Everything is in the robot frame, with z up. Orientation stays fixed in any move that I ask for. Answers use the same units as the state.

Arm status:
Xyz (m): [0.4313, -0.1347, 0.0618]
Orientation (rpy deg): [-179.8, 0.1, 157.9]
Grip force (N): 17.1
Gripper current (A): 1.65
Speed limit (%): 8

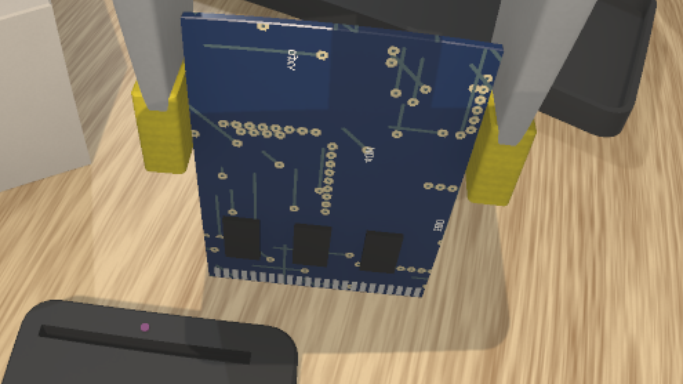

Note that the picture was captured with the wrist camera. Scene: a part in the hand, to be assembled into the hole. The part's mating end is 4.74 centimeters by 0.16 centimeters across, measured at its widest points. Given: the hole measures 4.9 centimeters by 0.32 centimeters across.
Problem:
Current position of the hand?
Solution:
[0.4313, -0.1347, 0.0618]
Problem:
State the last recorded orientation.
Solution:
[-179.8, 0.1, 157.9]
